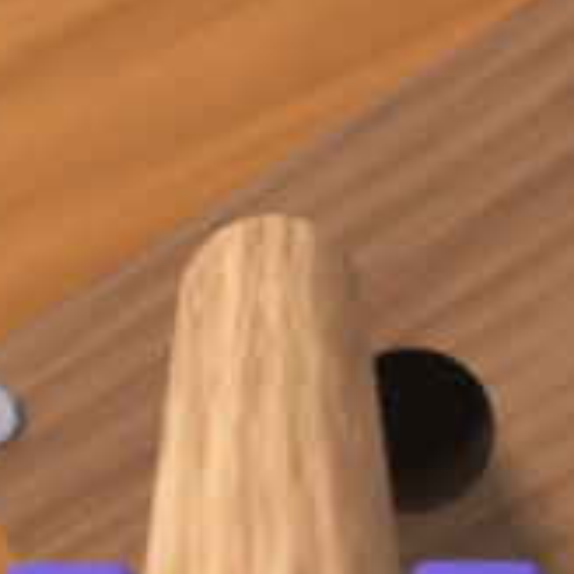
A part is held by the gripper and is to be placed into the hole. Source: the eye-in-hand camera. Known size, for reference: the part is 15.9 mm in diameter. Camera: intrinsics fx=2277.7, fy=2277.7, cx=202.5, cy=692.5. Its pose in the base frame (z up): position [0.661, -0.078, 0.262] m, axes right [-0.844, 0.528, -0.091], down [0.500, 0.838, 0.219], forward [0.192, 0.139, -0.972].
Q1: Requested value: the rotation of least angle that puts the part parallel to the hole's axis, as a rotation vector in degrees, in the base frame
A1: [13, -4, 0]
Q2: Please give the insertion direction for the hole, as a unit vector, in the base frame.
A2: [0.00, 0.00, -1.00]
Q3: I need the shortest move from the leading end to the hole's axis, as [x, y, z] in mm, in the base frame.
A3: [-3.2, 17.5, 0.0]
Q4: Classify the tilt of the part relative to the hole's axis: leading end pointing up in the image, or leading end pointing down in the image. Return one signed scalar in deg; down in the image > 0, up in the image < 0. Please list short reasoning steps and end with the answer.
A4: Leading end at (271, 307)
50 mm back along its center line: (272, 527)
If it were straight, that would be at (223, 349)
The difference has a component of 179.3 px down in the image
At about 15.48 px/mm, that's 179.3 / 15.48 = 11.6 mm
Its back end leans asin(11.6 / 50) = 13° that way, so its leading end points up in the image
Answer: -13
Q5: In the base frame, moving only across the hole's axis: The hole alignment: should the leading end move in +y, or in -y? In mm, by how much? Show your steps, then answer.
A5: Move right ≈ 12.0 mm, along [-0.85, 0.53, 0.00]
Move down in the image ≈ 13.2 mm, along [0.53, 0.85, 0.00]
y: 12.0 × 0.53 + 13.2 × 0.85 = 17.6 mm
Answer: +y, 17.6 mm
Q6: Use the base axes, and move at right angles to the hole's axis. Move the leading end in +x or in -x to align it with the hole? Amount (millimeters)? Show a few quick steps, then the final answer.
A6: Move right ≈ 12.0 mm, along [-0.85, 0.53, 0.00]
Move down in the image ≈ 13.2 mm, along [0.53, 0.85, 0.00]
x: 12.0 × -0.85 + 13.2 × 0.53 = -3.2 mm
Answer: -x, 3.2 mm
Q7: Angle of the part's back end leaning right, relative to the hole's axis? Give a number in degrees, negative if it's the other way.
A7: 4
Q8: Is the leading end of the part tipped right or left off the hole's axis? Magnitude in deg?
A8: Left, 4 degrees
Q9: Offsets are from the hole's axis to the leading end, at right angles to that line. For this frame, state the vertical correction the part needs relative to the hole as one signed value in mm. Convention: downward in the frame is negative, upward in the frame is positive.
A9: -13.2 mm
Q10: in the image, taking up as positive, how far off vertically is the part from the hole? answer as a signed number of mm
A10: +13.2 mm
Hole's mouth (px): (410, 431)
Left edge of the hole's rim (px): (327, 430)
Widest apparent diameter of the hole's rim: 169 px
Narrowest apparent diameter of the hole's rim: 166 px
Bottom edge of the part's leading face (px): (271, 396)
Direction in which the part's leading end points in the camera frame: [0.03, -0.44, 0.90]
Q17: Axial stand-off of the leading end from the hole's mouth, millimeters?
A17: Hard to tell when looking along the axis: probably 18 to 41 mm. A look from the side would settle it.
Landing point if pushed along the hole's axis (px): (288, 292)
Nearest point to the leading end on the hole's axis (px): (410, 463)
